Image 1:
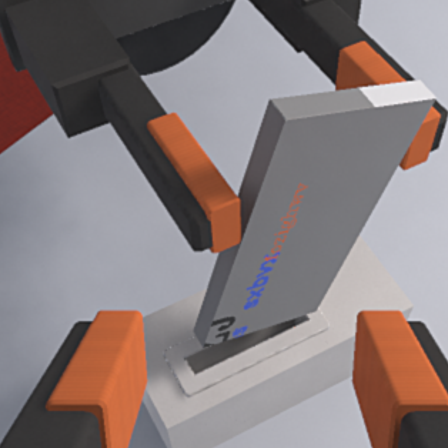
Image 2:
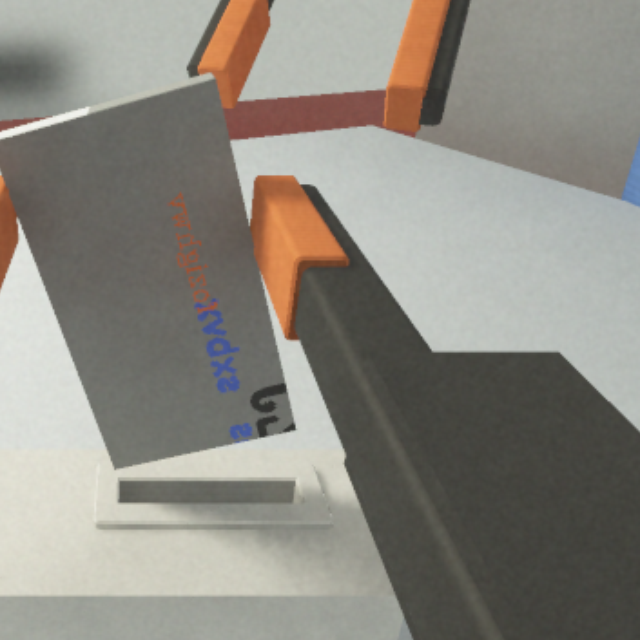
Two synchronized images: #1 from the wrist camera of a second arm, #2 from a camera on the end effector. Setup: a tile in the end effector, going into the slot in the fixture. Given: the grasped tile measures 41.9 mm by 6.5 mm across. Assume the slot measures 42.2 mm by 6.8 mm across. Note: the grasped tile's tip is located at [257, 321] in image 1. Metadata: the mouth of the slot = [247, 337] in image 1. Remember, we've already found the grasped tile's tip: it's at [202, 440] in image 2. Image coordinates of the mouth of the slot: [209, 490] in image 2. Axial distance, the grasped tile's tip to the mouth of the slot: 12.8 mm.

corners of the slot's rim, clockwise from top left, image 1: [184, 357], [297, 303], [308, 319], [194, 374]
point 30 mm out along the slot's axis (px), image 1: [249, 288]
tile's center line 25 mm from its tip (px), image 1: [281, 268]
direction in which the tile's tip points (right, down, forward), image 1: [-0.26, 0.55, 0.80]
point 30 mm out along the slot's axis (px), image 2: [216, 384]
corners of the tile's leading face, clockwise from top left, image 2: [115, 449], [289, 411], [296, 430], [114, 470]
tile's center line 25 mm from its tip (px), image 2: [175, 352]
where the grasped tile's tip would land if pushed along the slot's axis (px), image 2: [200, 482]
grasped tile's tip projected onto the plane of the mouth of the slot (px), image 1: [255, 340]
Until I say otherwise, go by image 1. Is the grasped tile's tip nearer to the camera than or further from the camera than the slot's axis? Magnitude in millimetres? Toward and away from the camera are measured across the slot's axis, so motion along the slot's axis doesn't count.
0.8 mm nearer
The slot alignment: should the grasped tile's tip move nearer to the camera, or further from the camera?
further
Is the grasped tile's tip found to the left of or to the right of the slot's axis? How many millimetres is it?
2.7 mm right
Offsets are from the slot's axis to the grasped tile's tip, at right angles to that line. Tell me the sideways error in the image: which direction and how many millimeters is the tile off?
Right, 2.7 mm
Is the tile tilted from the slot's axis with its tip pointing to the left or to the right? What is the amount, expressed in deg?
13.4° left
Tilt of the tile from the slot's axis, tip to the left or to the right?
left
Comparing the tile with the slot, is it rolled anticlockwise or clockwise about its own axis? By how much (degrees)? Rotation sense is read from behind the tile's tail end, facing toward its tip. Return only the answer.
0.0°
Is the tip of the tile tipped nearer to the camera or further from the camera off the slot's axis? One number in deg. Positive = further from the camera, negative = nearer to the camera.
-8.5
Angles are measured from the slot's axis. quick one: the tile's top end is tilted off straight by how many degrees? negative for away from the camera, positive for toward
-8.5°
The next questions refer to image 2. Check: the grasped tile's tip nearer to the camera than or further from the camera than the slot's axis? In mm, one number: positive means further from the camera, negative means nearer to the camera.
+1.8
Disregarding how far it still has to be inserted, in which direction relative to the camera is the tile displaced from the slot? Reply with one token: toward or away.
away
